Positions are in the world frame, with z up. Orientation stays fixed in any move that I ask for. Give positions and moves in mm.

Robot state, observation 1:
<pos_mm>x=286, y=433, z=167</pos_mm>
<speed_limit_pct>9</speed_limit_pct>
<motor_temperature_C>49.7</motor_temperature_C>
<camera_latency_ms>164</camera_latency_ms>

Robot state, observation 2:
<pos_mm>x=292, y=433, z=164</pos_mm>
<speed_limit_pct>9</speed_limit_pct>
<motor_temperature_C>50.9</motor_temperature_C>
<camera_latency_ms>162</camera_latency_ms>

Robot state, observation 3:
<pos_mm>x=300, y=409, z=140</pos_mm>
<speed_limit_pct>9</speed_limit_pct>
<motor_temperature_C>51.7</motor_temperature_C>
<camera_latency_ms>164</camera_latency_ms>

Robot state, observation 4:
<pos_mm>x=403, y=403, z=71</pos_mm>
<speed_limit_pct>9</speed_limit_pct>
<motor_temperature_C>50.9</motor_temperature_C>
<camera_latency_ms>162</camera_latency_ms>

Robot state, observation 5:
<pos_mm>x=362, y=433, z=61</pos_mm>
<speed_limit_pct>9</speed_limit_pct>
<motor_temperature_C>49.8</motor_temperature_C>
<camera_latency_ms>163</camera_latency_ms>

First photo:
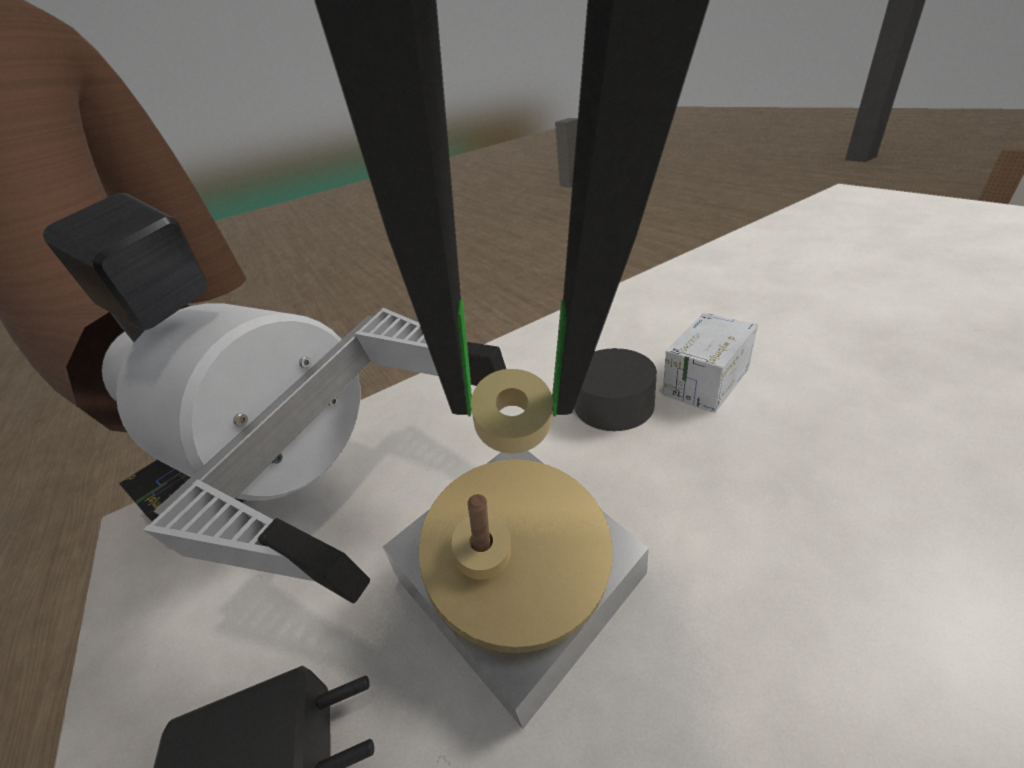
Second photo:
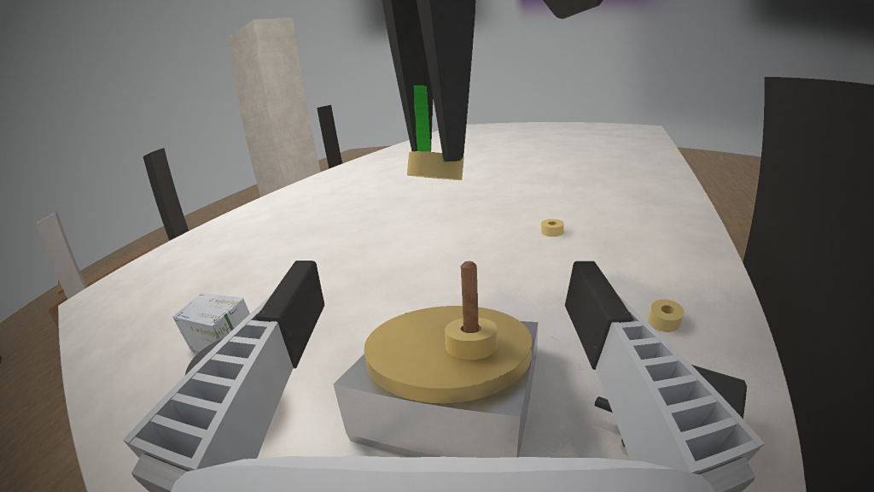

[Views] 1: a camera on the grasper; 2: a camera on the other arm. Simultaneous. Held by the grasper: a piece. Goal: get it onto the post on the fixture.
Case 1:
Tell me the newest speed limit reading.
9%
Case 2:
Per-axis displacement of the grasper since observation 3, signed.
x=62, y=24, z=-79
